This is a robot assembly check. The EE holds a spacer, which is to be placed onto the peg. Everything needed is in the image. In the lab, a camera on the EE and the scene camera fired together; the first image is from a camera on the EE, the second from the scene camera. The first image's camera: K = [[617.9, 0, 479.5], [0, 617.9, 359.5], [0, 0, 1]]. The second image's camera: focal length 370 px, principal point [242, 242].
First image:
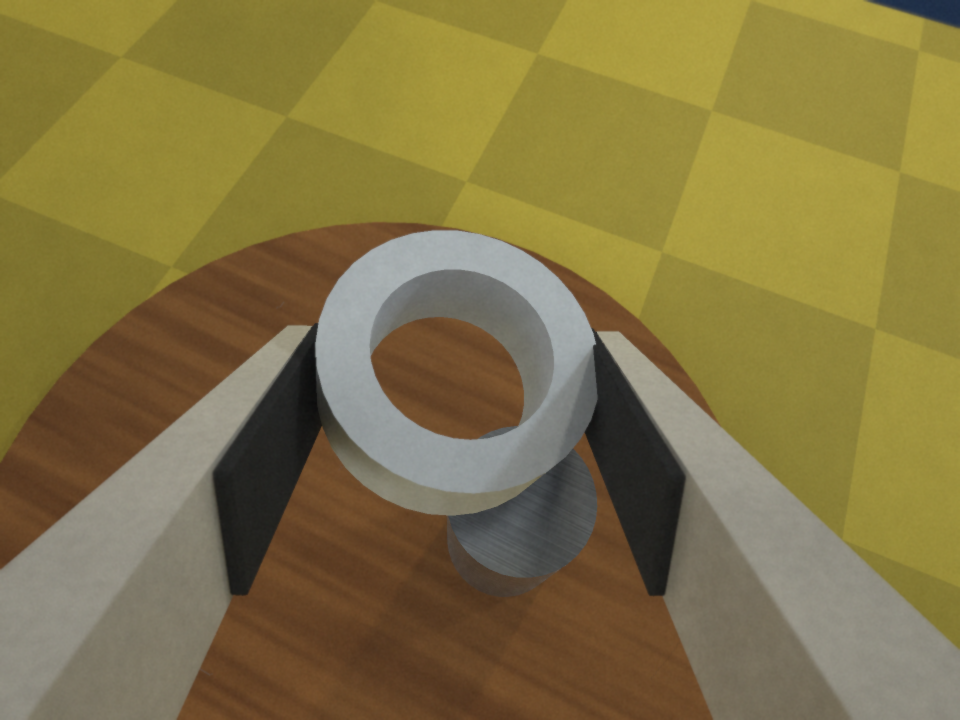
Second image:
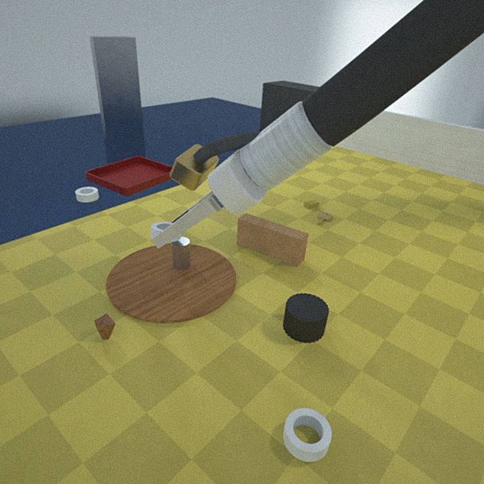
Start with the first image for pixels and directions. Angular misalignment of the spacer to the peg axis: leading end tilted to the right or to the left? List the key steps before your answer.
Leading end at [445, 388]
10 mm back along its center line: [460, 359]
If it were straight, that would be at [445, 358]
The difference has a component of 14.4 px to the right
At about 7.93 px/mm, that's 14.4 / 7.93 = 1.8 mm
Its tail end leans asin(1.8 / 10) = 10° that way, so its leading end points to the left
Answer: left
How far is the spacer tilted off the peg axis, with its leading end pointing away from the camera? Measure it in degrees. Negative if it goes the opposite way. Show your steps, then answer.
If it were straight, the spacer would be seen about 22° from end-on
It's seen about 24° from end-on
Its tail end leans 24 - 22 = 2° further from the camera, so its leading end points nearer to the camera
Answer: -2
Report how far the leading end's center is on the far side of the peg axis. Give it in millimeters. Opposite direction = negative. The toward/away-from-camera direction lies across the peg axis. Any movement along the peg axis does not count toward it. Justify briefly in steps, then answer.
The first image: leading end at [445, 388], peg at [522, 498]
The second image: leading end at [166, 236], peg at [180, 241]
Let g be the gap along the axis, d the offset away from the first image's camera, and s the offset to the right in the first image
s ≈ -13.3 mm
In the first image it looks 8.6 mm out along the axis: 0.24 g + 0.93 d + 0.29 s = 8.6
In the second image it looks 6.1 mm out along the axis: 0.86 g + 0.31 d + 0.41 s = 6.1
Solving: g = 9.5 mm, d = 10.9 mm
Answer: 10.9
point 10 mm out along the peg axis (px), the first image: [530, 481]
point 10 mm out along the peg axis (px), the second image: [180, 234]
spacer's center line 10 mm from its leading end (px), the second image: [166, 229]
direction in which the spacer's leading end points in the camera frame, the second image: [-0.11, 0.93, 0.36]
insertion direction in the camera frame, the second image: [-0.05, 0.85, 0.52]
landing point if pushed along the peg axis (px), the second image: [166, 243]
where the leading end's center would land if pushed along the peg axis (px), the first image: [446, 412]
